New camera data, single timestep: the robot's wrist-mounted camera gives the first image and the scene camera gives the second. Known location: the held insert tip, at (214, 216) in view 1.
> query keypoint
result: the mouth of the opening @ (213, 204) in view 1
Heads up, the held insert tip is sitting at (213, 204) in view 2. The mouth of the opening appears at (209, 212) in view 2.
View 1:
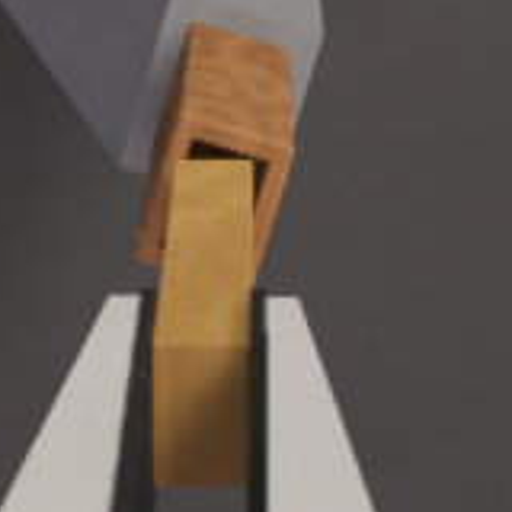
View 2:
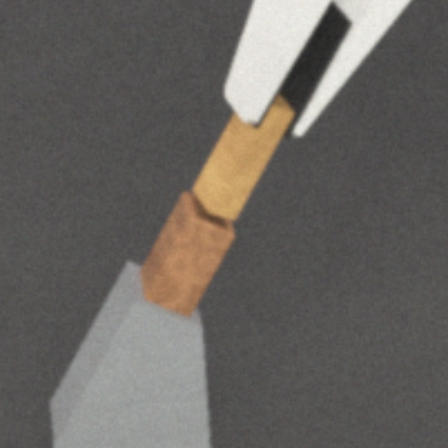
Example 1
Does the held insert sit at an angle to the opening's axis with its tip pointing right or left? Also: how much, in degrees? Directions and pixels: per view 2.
0°
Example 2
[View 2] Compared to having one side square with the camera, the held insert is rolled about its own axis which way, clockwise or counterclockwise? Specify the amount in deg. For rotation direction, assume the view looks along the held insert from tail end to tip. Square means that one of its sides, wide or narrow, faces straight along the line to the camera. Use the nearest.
counterclockwise, 34°
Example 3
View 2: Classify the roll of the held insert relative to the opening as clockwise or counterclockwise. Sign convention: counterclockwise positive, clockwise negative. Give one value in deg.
17
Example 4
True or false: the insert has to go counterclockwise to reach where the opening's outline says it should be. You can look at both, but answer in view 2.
False.
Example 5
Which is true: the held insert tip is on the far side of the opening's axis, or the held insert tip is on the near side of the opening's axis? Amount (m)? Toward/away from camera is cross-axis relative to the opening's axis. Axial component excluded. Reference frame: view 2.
0.0000 m
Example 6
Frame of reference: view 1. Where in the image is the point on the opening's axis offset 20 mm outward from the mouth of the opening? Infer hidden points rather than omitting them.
(205, 331)
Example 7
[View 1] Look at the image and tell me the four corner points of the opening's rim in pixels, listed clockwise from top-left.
(192, 137), (269, 161), (235, 272), (158, 248)
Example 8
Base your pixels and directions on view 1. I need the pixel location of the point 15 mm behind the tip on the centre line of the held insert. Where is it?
(208, 311)
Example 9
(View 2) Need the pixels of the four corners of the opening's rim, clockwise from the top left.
(192, 196), (222, 208), (227, 229), (197, 216)
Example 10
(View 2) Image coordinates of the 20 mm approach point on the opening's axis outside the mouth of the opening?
(251, 137)
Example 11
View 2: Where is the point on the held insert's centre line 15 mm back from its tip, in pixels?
(244, 148)
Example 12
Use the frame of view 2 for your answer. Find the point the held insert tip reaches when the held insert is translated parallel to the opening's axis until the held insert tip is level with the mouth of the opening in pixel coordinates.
(209, 212)
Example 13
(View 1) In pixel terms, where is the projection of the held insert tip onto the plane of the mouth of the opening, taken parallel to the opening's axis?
(215, 205)
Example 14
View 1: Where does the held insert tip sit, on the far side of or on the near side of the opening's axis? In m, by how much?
0.0000 m
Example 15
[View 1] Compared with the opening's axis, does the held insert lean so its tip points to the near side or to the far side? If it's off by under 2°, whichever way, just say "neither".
neither
